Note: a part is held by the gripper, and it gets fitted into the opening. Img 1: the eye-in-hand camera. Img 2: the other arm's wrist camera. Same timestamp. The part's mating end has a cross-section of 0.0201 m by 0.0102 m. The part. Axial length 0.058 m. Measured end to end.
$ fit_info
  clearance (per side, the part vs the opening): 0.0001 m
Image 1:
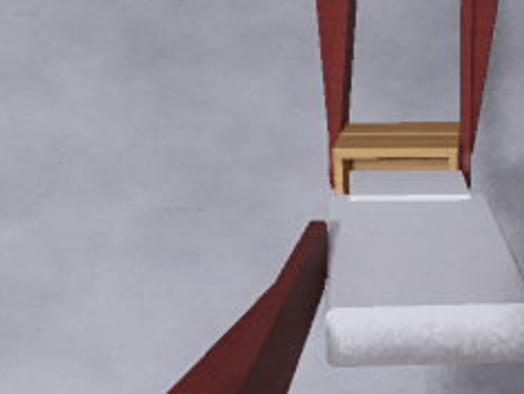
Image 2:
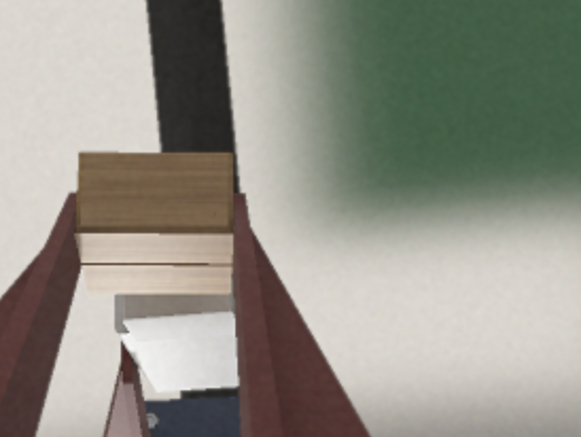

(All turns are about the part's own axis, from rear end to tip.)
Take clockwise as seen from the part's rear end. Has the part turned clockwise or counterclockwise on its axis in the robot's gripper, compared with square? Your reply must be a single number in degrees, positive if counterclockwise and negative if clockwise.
0
